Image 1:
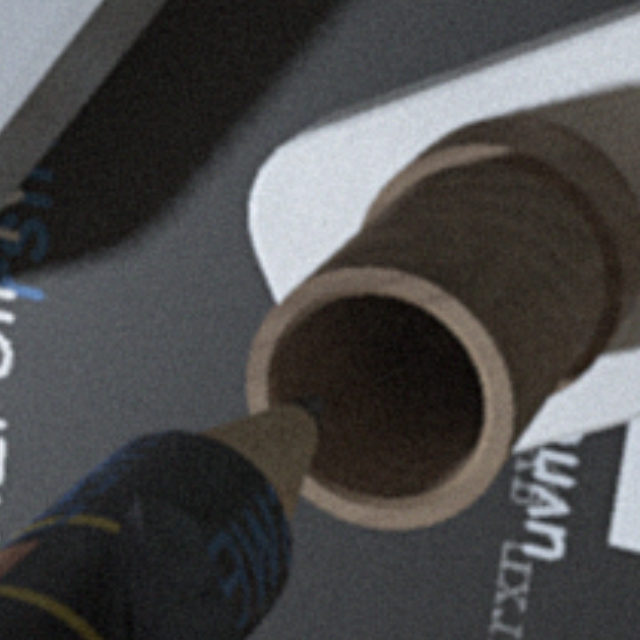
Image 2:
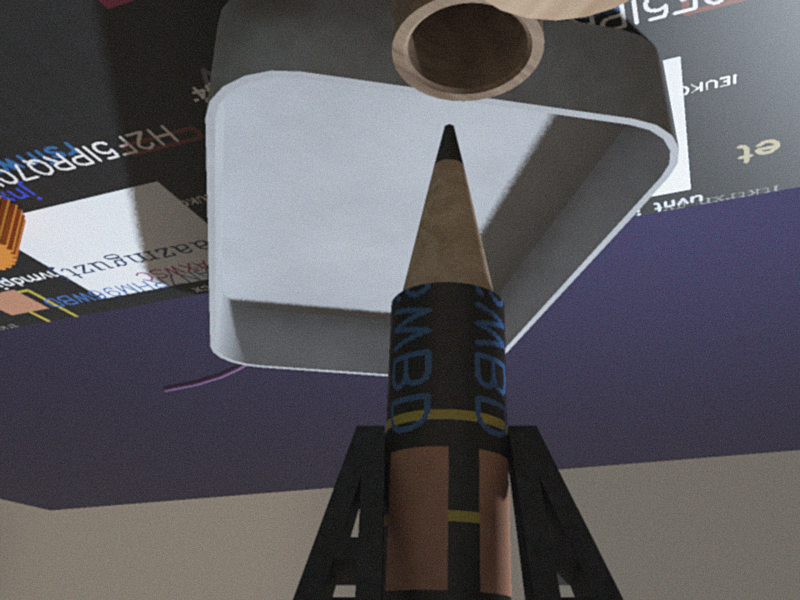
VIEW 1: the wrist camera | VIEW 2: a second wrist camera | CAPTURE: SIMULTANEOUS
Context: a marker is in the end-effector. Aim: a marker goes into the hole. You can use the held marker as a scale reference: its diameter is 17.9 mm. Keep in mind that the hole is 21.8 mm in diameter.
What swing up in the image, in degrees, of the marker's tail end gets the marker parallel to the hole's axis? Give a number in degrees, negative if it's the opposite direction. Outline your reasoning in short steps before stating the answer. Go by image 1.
Leading end at (318,402)
50 mm back along its center line: (117,606)
If it were straight, that would be at (108,623)
The difference has a component of 19.0 px up in the image
At about 12.06 px/mm, that's 19.0 / 12.06 = 1.6 mm
Its tail end leans asin(1.6 / 50) = 2° that way, so its leading end points down in the image
=> -2

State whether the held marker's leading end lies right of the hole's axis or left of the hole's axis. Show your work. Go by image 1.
Leading end at (318,402), hole at (376,400)
Gap along the axis ≈ 14.3 mm
Pushed straight in, it lands at (364,354)
Its miss has a component of 14.1 px left
Scale that way ≈ 9.8 px/mm
Offset = 14.1 / 9.8 = 1.4 mm
=> left

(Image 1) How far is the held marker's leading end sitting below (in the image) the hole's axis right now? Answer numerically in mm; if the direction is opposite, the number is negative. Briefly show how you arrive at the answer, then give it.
Leading end at (318,402), hole at (376,400)
Gap along the axis ≈ 14.3 mm
Pushed straight in, it lands at (364,354)
Its miss has a component of 43.4 px up in the image
Scale that way ≈ 9.46 px/mm
Offset = 43.4 / 9.46 = 4.6 mm
=> -4.6

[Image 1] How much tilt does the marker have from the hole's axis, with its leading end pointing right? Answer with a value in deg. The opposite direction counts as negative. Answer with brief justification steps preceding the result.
Leading end at (318,402)
50 mm back along its center line: (117,606)
If it were straight, that would be at (108,623)
The difference has a component of 8.9 px right
At about 12.46 px/mm, that's 8.9 / 12.46 = 0.7 mm
Its tail end leans asin(0.7 / 50) = 1° that way, so its leading end points left
=> -1
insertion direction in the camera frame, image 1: [0.40, -0.27, 0.87]
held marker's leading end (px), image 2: (449,127)
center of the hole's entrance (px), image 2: (467,51)
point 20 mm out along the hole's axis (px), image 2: (471,142)
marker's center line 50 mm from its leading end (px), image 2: (446,396)
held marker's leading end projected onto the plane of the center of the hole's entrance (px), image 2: (447,64)
